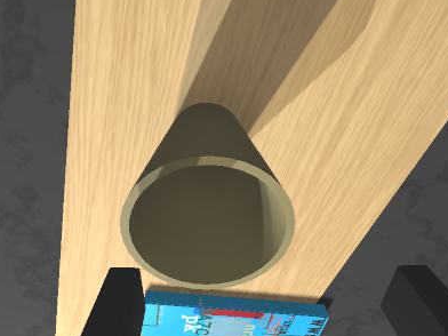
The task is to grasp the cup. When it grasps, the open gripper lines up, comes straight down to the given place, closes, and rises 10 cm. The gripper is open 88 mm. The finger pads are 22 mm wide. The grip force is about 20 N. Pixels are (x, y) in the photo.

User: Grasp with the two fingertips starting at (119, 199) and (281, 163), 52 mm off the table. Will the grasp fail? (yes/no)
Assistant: no
